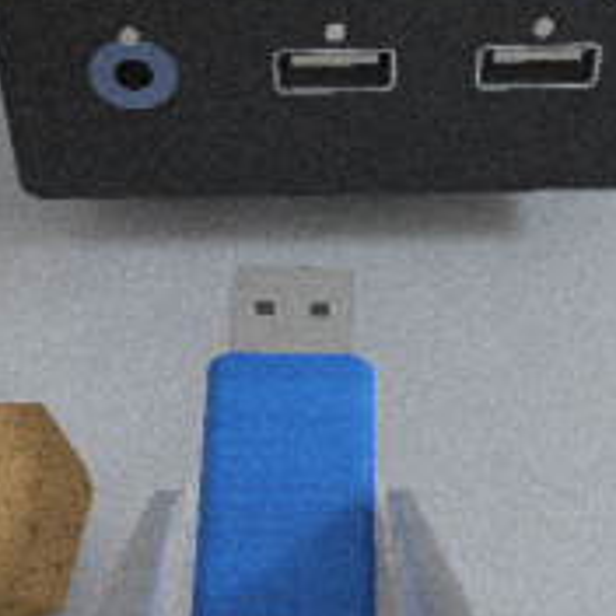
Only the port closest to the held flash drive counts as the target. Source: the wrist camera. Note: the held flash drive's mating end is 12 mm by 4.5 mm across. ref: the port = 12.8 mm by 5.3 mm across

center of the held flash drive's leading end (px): (293, 279)
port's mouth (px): (334, 70)
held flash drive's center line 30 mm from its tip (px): (286, 530)
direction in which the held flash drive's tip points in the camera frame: [0.04, -0.85, 0.53]
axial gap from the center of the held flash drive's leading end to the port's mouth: 31.3 mm

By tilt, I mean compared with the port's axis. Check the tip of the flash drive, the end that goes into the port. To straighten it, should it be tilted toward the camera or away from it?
Away from it

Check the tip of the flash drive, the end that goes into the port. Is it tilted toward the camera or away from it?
Toward the camera

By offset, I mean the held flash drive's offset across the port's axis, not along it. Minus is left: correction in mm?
4.6 mm

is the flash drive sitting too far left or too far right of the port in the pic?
too far left
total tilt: 2 degrees
